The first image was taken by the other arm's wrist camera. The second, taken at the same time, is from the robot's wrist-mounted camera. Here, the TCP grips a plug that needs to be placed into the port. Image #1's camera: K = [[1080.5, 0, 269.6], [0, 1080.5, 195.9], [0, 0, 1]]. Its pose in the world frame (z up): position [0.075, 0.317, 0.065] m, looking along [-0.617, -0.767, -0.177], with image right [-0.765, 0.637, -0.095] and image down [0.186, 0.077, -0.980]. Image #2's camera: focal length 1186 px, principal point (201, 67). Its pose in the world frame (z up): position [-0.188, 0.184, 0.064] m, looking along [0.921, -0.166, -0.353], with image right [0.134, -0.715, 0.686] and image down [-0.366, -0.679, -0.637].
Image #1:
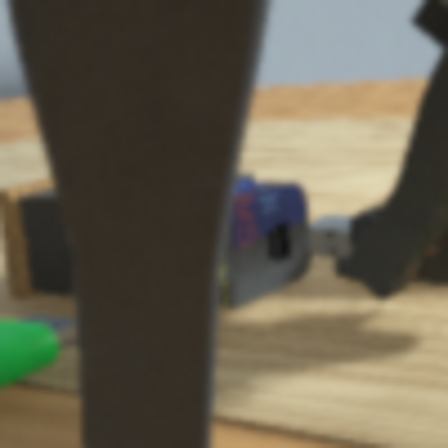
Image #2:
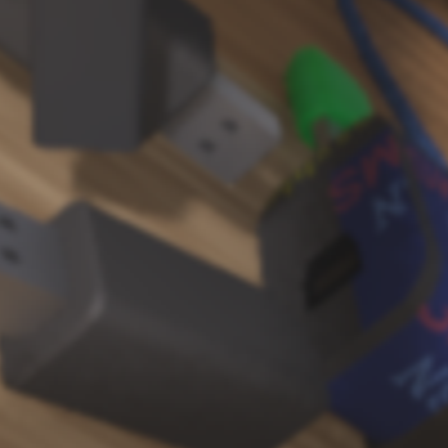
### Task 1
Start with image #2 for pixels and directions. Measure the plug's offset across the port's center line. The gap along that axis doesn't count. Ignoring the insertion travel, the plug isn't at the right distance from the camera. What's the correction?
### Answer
Bring it closer to the camera.
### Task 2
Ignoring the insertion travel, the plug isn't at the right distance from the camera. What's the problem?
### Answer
It's too far from the camera.
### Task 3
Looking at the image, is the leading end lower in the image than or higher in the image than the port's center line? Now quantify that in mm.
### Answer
Higher, 5.7 mm
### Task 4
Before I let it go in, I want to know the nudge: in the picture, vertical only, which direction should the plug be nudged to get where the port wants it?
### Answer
Down
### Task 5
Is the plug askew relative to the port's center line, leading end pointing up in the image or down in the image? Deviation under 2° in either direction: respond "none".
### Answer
none
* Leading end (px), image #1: (318, 236)
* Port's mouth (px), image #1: (279, 242)
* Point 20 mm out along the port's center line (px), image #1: (355, 248)
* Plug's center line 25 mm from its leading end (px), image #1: (424, 244)
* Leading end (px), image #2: (254, 146)
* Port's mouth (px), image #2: (330, 268)
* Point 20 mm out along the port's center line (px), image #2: (201, 171)
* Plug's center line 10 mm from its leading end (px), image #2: (188, 94)
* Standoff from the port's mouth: 15.0 mm
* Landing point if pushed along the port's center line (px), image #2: (346, 218)
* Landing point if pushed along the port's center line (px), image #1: (261, 233)
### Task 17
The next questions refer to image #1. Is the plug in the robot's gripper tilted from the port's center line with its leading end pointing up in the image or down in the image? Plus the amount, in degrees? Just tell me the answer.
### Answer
0.0°
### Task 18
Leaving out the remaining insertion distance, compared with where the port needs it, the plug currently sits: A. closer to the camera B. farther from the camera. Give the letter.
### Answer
A
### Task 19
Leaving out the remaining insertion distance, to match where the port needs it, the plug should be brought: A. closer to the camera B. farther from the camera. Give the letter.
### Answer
B
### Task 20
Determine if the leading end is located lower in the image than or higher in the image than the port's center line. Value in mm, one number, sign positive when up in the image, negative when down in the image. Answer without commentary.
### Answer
1.8
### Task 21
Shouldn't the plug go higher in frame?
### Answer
No
